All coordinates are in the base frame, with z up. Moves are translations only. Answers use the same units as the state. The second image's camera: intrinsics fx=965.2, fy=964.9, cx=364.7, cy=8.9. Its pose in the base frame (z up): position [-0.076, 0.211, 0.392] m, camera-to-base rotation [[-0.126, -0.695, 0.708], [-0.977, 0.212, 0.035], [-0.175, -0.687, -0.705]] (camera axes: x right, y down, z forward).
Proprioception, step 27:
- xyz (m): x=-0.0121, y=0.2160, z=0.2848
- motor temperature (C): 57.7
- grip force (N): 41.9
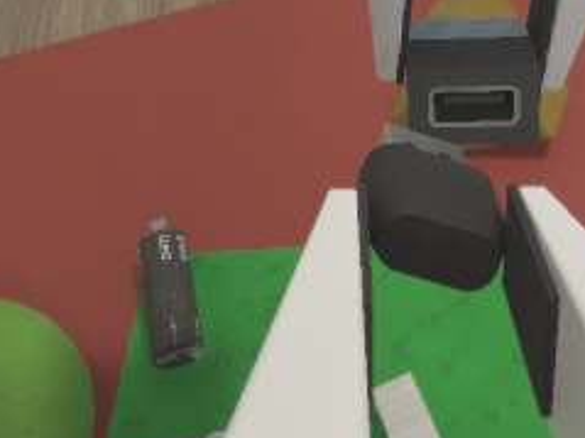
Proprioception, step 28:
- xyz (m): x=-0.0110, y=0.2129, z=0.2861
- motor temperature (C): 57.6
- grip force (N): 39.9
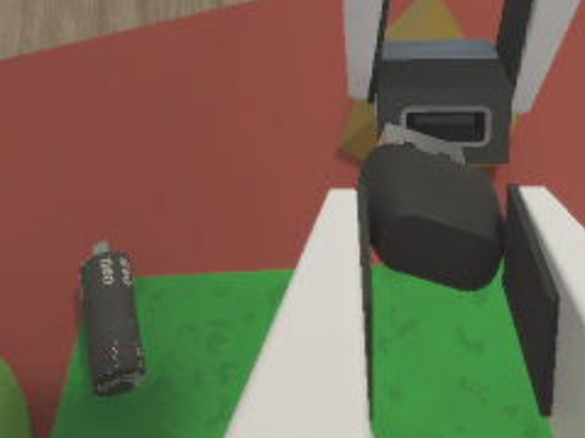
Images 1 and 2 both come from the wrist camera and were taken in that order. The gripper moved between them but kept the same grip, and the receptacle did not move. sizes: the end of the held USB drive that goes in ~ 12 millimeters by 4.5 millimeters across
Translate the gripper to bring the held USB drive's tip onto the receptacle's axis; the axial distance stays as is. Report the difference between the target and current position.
x=-0.0011, y=-0.0048, z=-0.0021
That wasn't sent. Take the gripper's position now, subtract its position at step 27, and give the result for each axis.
x=0.0011, y=-0.0031, z=0.0013
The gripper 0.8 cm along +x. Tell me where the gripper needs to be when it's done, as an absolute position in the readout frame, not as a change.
x=-0.0030, y=0.2129, z=0.2861
